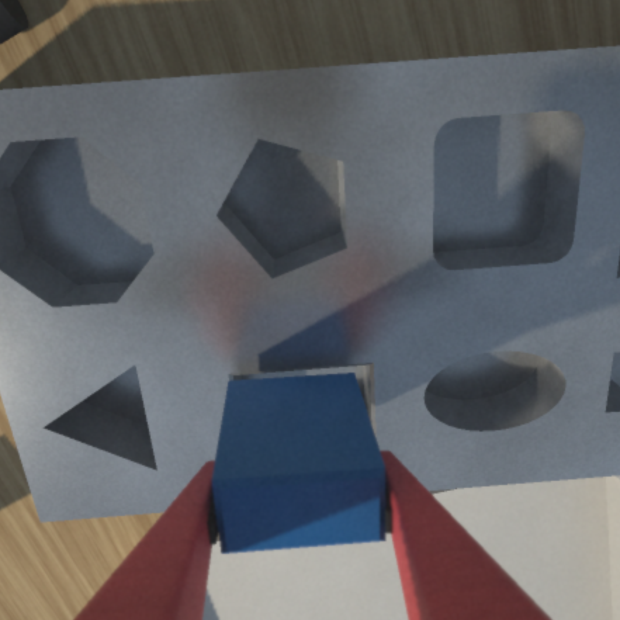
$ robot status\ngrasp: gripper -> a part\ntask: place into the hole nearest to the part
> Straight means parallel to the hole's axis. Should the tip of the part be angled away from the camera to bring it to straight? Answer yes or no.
no

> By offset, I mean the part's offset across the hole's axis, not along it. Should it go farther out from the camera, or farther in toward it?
Farther out from the camera, 3.5 mm.

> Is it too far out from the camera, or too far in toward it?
Too far in toward the camera, 3.5 mm.

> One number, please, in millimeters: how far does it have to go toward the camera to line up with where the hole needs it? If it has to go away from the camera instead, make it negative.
-3.5 mm

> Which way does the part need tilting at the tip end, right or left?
Right

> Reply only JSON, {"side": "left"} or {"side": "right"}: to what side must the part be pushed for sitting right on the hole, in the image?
{"side": "right"}

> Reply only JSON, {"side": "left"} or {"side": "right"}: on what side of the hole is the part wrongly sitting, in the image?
{"side": "left"}
